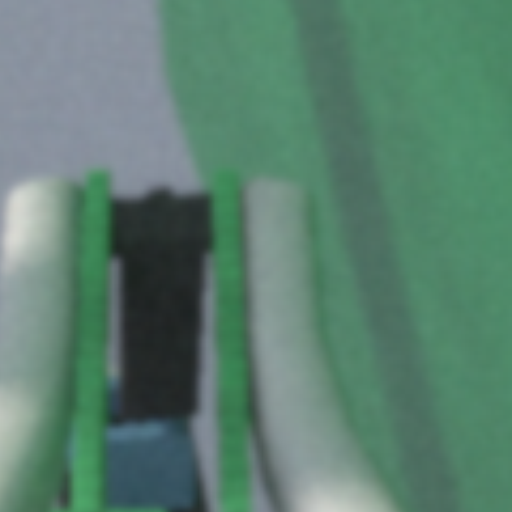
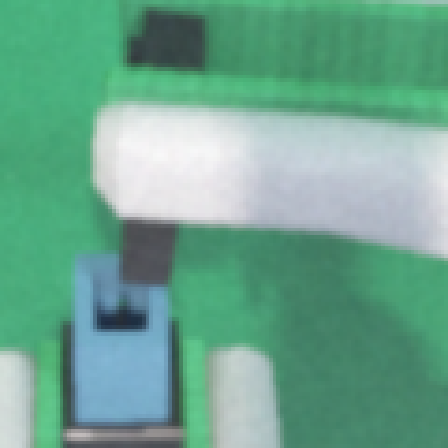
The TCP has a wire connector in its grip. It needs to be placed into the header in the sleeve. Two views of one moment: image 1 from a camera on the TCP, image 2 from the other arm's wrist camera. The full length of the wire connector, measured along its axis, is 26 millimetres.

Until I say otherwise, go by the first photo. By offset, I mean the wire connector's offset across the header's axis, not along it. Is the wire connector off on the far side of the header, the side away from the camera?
No
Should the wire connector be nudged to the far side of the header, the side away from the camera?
Yes
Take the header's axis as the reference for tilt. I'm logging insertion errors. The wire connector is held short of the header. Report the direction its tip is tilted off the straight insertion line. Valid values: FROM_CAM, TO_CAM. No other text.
FROM_CAM
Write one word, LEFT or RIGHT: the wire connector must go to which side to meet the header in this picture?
LEFT
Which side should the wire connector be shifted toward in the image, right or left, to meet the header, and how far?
Left, 2.6 mm
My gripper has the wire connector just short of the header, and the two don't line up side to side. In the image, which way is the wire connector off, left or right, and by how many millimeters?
Right, 2.6 mm
